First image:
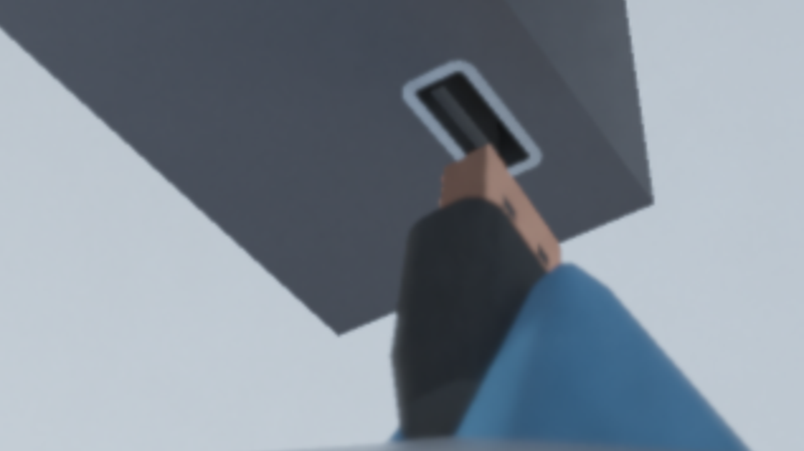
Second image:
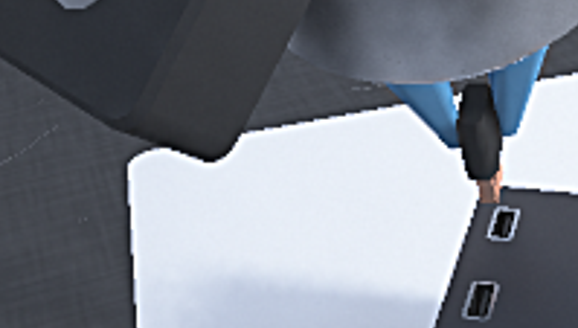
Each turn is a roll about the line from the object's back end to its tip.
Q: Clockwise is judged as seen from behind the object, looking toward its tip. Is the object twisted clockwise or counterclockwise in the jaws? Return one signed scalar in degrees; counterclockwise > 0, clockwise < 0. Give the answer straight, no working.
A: -19
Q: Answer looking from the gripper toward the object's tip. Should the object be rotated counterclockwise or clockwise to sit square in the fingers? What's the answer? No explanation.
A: Counterclockwise
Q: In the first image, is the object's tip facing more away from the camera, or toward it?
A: Away
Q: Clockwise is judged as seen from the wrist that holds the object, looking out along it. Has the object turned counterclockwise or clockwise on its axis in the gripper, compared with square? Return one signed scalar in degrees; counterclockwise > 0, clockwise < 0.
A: -19
